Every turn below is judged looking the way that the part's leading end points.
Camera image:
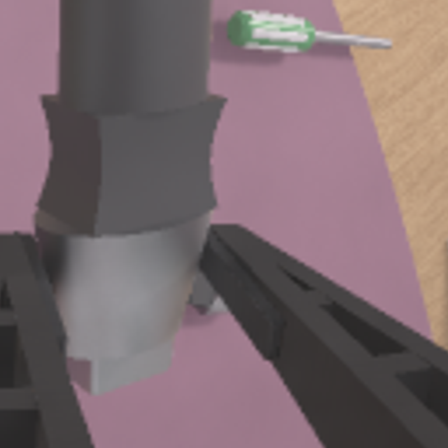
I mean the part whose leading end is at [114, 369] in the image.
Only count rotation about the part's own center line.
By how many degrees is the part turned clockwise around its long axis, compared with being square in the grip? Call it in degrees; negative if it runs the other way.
-25
